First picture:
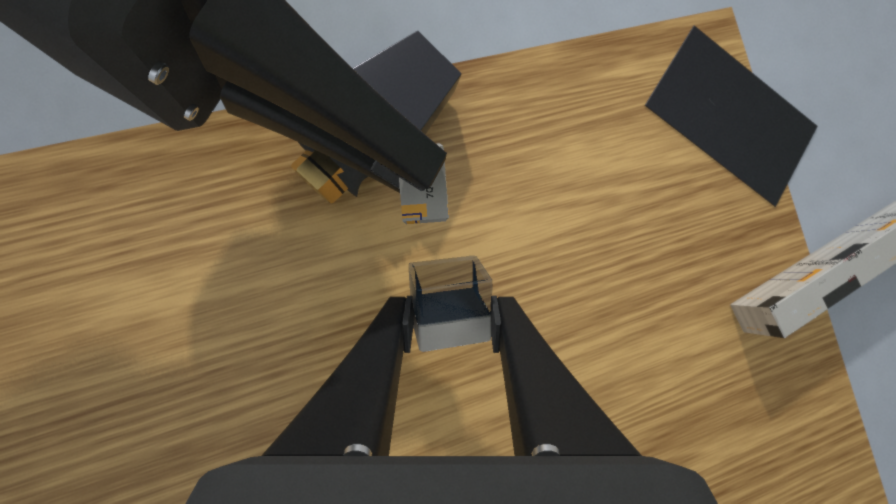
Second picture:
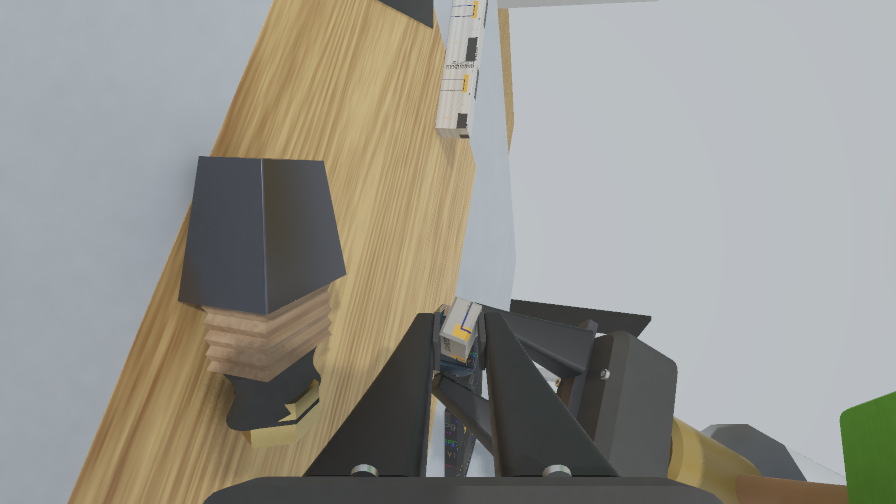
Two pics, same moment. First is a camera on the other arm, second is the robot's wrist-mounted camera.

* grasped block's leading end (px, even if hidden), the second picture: x=460, y=341
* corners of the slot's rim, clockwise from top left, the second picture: x=445, y=308, x=479, y=318, x=472, y=367, x=435, y=357
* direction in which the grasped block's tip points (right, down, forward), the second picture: [0.02, 0.50, 0.87]
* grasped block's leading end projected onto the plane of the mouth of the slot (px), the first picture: x=428, y=268
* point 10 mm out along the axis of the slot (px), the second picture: x=466, y=331
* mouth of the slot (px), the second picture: x=458, y=337
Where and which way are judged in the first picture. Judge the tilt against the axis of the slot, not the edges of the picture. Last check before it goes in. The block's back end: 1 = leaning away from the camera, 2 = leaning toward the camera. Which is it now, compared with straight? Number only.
1
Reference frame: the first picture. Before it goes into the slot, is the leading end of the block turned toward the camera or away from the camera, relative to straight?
toward
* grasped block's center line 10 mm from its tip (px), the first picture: x=424, y=191
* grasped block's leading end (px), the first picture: x=426, y=222
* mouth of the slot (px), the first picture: x=448, y=271
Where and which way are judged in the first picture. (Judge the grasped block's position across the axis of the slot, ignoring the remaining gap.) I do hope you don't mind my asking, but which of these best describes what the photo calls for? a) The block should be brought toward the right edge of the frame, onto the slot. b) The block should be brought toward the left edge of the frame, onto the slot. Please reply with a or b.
a
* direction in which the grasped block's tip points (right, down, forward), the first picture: [0.07, 0.99, 0.08]
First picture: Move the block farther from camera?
No
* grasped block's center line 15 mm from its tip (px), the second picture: x=460, y=327
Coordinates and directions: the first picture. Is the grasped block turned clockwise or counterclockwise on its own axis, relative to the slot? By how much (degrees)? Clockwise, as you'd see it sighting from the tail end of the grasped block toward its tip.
13 deg clockwise
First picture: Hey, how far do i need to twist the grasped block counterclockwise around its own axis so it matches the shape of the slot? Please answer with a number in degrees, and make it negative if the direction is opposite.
+13
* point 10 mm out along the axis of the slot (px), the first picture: x=448, y=243
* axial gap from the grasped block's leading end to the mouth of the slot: 16.5 mm
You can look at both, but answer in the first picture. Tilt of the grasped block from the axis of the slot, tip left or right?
right
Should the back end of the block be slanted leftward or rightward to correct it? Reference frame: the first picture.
It should be slanted rightward.
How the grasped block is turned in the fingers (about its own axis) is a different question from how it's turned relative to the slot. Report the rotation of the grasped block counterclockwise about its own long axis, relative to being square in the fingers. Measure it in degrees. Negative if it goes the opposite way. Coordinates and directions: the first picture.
-23
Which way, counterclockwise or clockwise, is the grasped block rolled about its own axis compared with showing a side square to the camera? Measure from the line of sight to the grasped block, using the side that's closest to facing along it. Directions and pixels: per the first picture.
clockwise
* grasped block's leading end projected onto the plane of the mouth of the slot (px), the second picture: x=447, y=349
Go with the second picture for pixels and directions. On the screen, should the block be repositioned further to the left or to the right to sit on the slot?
It should be repositioned further to the right.
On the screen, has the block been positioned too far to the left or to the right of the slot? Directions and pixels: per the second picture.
It has been positioned too far to the left.
